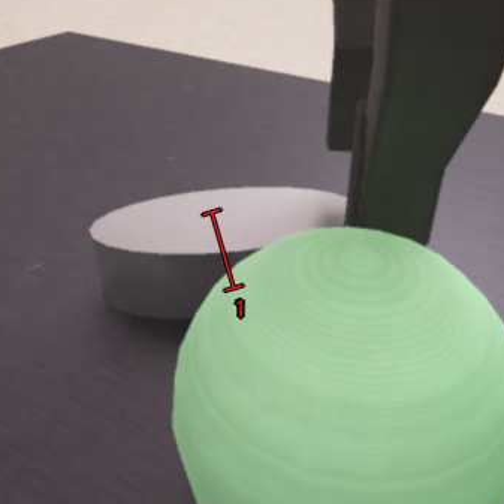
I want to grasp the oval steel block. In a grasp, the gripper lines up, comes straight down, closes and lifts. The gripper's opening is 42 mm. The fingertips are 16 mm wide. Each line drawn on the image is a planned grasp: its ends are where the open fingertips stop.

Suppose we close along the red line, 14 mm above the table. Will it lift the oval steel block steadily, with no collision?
Yes
